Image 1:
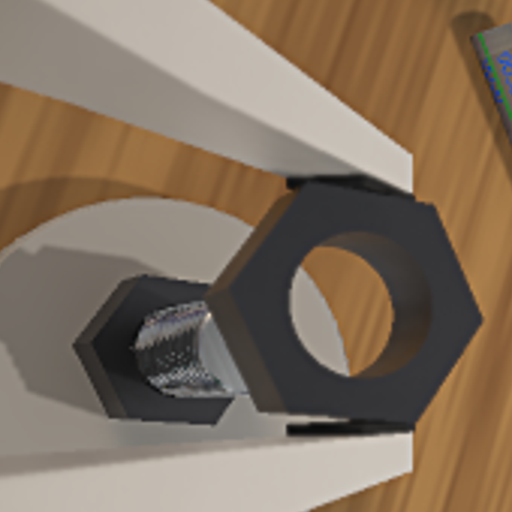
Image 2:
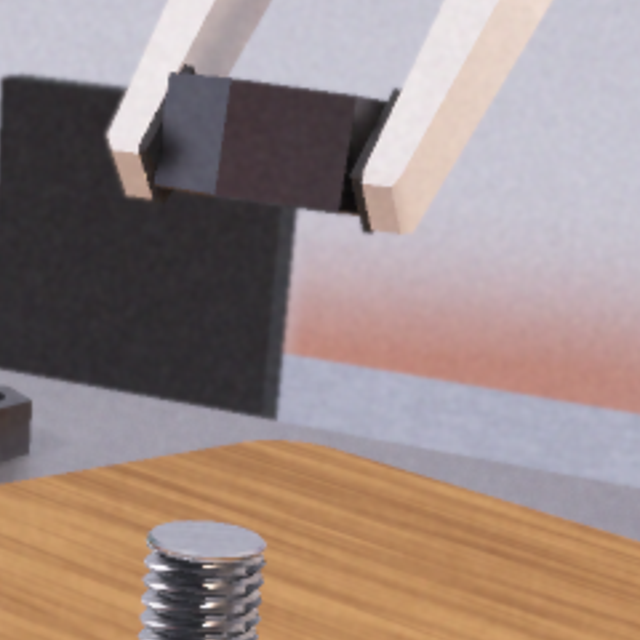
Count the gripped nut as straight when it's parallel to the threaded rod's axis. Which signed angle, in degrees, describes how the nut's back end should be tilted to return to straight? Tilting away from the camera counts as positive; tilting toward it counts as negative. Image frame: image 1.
+7°
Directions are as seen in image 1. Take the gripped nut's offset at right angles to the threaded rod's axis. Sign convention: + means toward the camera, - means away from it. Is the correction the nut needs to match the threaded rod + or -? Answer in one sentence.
The correction is -.
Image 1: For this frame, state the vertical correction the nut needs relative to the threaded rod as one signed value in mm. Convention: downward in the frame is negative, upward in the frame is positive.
-3 mm
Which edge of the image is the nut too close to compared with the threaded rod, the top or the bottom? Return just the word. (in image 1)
top
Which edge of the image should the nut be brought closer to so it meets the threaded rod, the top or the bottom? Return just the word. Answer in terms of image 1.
bottom
